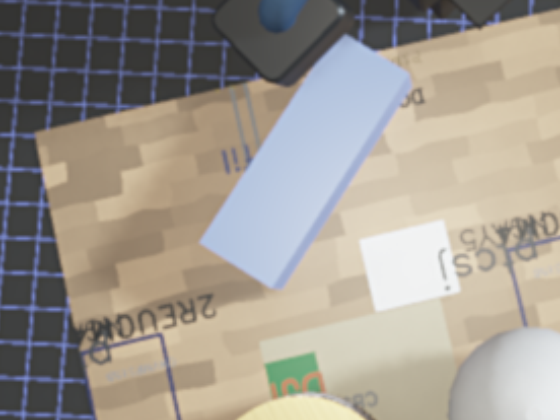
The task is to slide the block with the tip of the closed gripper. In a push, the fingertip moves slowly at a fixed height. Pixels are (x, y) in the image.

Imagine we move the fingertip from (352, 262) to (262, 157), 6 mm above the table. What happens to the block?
It slides, and turns clockwise by about 45° (seen from above).
